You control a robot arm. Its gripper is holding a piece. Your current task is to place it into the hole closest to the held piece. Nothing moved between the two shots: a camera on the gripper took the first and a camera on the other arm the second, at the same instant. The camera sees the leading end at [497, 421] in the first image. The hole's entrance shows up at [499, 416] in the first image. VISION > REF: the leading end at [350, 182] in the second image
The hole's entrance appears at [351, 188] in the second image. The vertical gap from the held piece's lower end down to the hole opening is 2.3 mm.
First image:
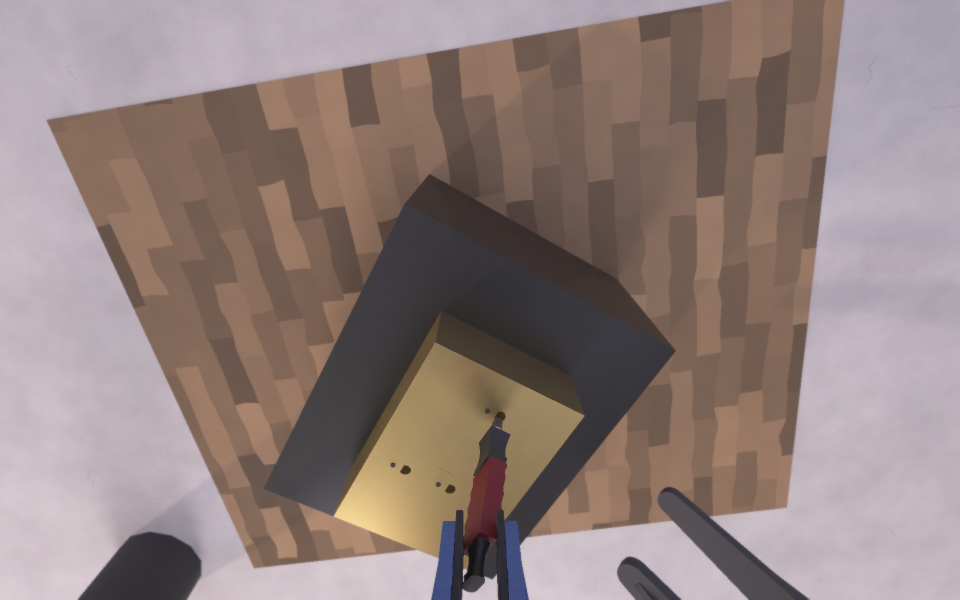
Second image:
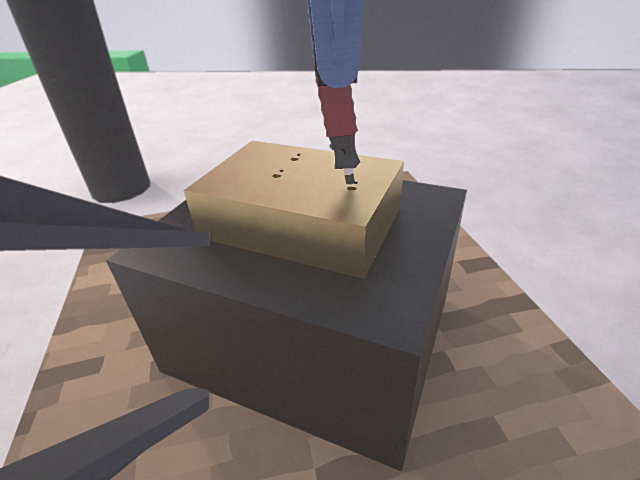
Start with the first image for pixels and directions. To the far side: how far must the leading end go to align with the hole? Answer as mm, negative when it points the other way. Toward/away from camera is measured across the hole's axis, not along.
-0.4
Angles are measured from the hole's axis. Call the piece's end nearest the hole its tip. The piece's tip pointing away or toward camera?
toward
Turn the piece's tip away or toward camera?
away
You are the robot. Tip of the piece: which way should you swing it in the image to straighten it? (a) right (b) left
b
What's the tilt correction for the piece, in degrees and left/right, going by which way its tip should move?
8° left
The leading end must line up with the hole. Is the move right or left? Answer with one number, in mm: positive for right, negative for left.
1.0
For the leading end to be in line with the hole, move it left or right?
right
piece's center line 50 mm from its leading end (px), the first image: [477, 554]
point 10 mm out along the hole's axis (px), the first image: [500, 434]
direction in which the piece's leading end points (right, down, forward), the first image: [0.14, -0.49, 0.86]
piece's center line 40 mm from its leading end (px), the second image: [334, 91]
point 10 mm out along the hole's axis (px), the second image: [351, 168]
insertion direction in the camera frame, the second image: [0.05, 0.80, 0.60]
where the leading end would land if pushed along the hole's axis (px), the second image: [350, 187]
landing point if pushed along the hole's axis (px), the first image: [496, 417]
